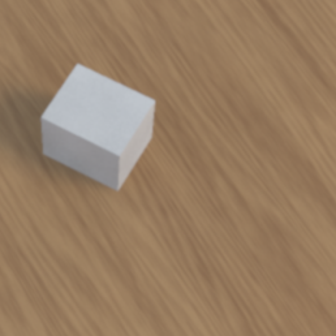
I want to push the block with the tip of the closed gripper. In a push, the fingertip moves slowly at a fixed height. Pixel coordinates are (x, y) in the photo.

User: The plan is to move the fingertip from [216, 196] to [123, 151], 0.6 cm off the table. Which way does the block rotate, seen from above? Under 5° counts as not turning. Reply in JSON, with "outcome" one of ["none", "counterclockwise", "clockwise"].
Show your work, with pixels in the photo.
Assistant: In the photo, it goes mostly left.
The center of mass is at [97, 127]. Projected to the push's height, it's at [97, 138].
The push's line passes through the center of mass.
Pushing left, through the center of mass, slides it with almost no turn.
Answer: {"outcome": "none"}
